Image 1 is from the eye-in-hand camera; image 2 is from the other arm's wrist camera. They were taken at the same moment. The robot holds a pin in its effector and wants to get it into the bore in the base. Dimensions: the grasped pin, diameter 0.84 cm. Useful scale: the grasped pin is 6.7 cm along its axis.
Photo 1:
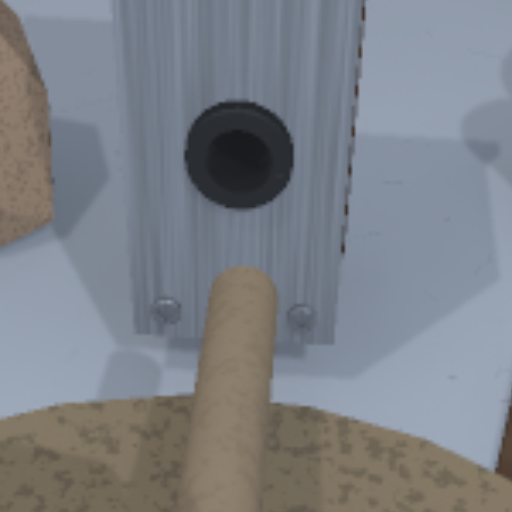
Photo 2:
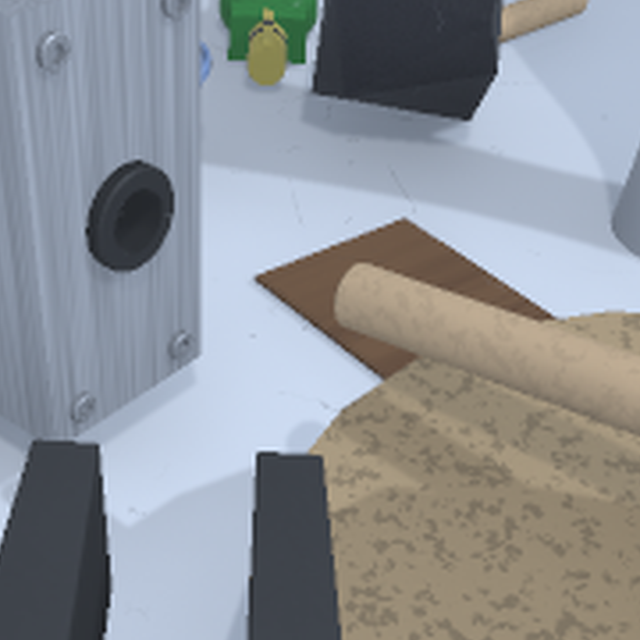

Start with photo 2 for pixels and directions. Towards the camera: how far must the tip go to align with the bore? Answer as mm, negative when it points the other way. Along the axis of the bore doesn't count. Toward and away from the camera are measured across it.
0.1
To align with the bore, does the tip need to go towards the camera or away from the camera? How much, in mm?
0.1 mm towards
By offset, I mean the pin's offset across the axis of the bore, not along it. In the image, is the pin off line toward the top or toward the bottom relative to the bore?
Toward the top
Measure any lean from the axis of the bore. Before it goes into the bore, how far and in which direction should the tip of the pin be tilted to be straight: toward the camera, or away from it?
5° toward the camera
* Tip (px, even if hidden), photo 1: [244, 295]
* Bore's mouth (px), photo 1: [238, 162]
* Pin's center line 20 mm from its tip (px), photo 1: [233, 384]
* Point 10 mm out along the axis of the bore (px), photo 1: [234, 201]
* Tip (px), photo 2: [352, 294]
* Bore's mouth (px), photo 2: [138, 221]
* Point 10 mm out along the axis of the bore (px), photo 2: [191, 248]
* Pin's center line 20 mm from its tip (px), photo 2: [484, 341]
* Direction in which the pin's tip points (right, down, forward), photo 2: [-0.77, -0.39, 0.51]
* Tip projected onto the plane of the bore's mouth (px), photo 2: [151, 195]
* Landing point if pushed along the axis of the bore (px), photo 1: [257, 143]
